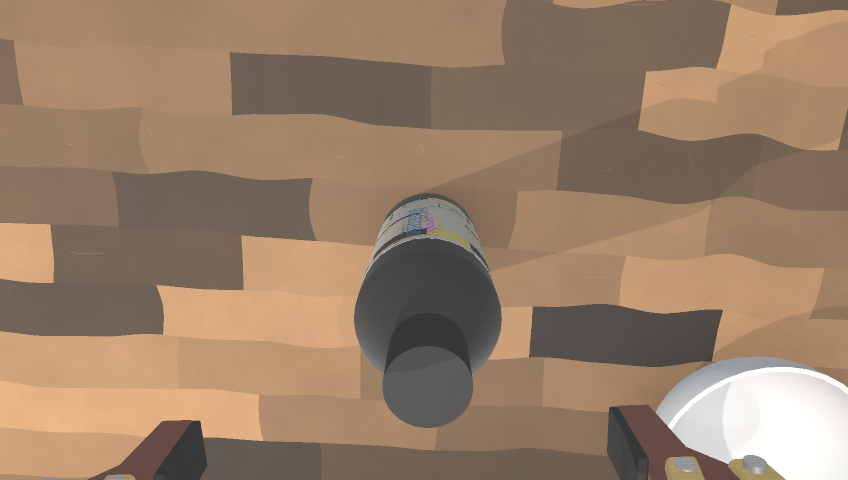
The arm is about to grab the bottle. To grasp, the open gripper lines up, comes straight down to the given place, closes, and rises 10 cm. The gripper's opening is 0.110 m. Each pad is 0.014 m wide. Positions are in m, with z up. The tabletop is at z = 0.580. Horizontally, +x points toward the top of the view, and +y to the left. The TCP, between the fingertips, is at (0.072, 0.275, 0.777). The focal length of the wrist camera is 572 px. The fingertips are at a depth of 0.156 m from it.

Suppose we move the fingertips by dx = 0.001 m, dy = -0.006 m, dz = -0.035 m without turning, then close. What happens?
It's held firmly, and lifts cleanly.
